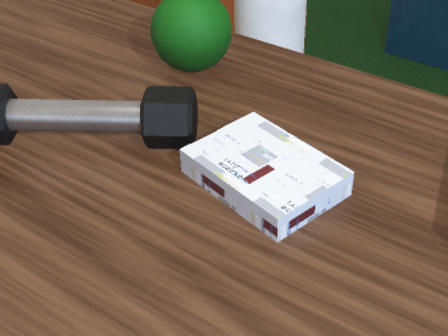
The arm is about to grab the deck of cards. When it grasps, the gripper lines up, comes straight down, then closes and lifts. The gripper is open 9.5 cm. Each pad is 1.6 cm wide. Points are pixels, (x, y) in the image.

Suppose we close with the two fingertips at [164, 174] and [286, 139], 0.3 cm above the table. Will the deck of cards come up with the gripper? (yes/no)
yes
